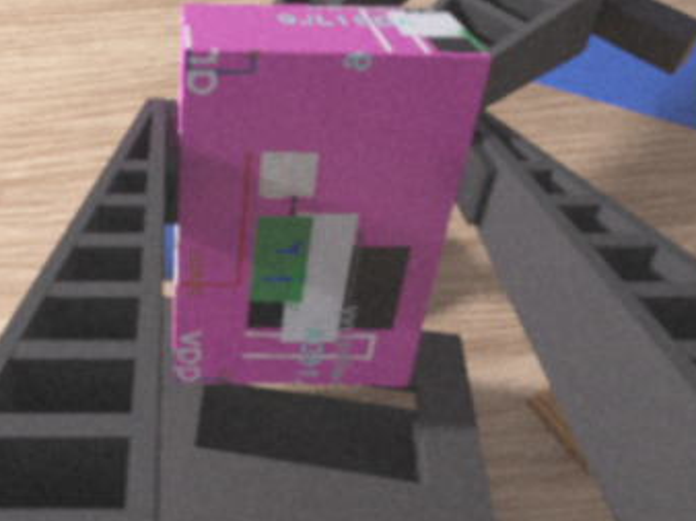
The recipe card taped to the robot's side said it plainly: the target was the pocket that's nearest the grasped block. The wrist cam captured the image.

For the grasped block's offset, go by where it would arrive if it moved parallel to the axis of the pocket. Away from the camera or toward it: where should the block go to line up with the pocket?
Toward it
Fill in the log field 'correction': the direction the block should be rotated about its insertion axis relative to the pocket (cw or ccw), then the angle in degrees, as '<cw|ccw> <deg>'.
cw 10
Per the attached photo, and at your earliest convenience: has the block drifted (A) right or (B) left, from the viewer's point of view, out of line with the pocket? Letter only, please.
B
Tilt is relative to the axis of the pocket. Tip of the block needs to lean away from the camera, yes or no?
Yes
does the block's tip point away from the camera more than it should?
no
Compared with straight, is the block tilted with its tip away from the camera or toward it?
It's tilted with its tip toward the camera.
